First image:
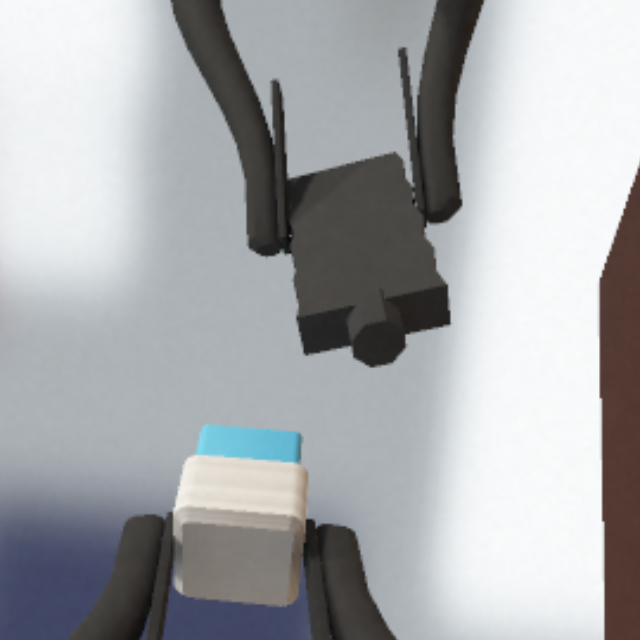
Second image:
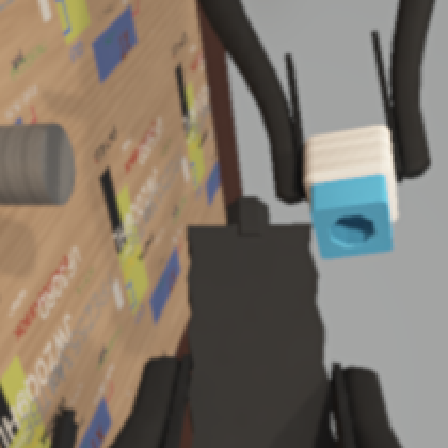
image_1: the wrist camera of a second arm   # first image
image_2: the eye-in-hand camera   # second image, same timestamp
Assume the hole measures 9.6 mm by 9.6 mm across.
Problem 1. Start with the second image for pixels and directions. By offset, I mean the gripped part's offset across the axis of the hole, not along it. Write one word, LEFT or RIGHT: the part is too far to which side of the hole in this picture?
LEFT

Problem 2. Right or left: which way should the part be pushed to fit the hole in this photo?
It should be pushed to the right.

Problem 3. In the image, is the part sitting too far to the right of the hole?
No

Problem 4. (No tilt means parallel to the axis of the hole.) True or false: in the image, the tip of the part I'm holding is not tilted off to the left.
False

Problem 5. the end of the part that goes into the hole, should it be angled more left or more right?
right

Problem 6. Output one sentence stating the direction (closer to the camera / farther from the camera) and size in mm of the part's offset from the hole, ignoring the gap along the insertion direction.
The part is 17 mm closer to the camera.

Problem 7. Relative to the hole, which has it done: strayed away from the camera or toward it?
toward
